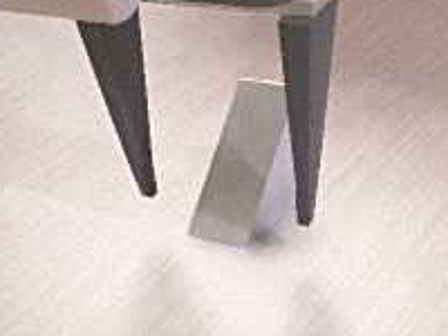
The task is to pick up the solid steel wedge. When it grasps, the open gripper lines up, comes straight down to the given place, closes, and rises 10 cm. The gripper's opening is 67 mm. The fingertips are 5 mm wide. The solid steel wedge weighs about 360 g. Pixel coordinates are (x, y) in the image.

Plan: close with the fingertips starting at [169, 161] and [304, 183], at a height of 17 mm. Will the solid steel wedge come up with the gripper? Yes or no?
Yes
